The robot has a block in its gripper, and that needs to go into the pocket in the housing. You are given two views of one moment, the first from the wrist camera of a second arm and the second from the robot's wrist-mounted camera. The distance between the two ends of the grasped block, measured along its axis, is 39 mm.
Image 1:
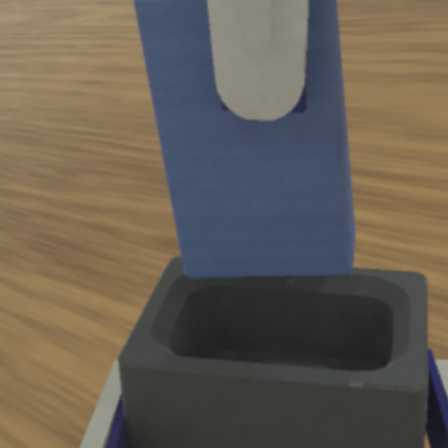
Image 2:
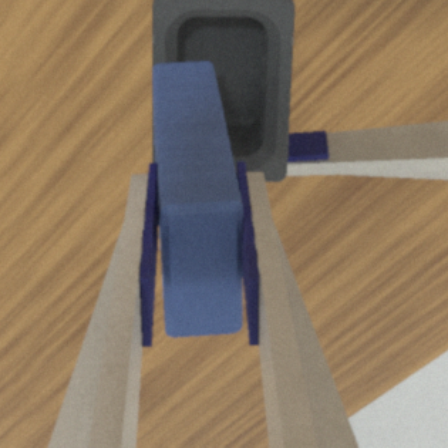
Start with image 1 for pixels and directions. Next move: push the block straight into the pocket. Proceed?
No. Tilt the block's tail end 5 deg to the right and 3 deg further from the camera, pivoting on its tip. Shift the block 7.1 mm nearer to the camera. Then guide it straight in.
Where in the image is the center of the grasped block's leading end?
(272, 258)
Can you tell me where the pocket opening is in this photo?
(283, 313)
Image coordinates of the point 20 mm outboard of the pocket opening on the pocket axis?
(280, 171)
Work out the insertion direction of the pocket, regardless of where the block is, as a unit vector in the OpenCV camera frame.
[0.02, 0.93, 0.37]
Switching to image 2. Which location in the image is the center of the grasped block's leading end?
(183, 115)
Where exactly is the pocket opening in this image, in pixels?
(221, 93)
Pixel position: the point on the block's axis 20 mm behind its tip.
(192, 186)
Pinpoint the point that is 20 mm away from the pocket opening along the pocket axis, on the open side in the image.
(226, 150)
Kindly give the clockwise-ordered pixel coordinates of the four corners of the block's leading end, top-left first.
(157, 65), (207, 63), (208, 162), (160, 164)
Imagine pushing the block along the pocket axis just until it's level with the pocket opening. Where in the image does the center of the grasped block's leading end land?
(183, 105)
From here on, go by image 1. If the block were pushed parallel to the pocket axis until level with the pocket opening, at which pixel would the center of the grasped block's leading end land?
(272, 283)
